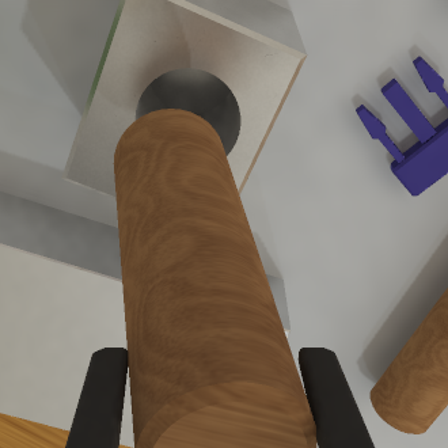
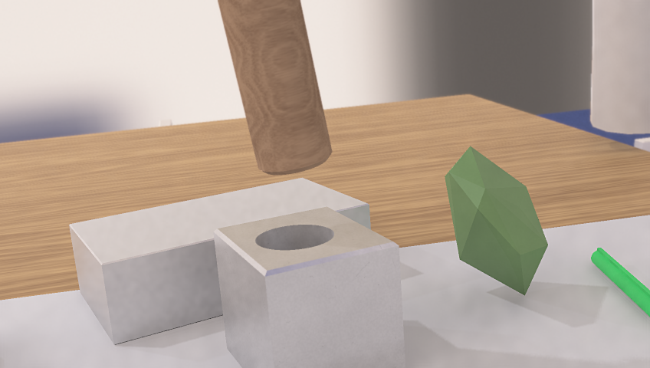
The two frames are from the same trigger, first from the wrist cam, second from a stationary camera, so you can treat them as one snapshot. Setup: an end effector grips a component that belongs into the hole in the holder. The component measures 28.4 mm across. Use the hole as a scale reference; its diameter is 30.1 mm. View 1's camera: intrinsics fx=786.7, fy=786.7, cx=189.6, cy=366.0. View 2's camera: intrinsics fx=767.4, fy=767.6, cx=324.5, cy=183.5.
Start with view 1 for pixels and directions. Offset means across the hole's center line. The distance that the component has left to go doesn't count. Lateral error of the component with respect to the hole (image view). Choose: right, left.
Left
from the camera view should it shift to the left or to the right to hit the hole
to the right
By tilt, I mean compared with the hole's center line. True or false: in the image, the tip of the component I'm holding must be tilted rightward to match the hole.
True
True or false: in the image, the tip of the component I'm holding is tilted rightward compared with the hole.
False
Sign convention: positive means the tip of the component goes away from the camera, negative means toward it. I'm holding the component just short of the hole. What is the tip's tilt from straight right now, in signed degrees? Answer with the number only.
-2.3
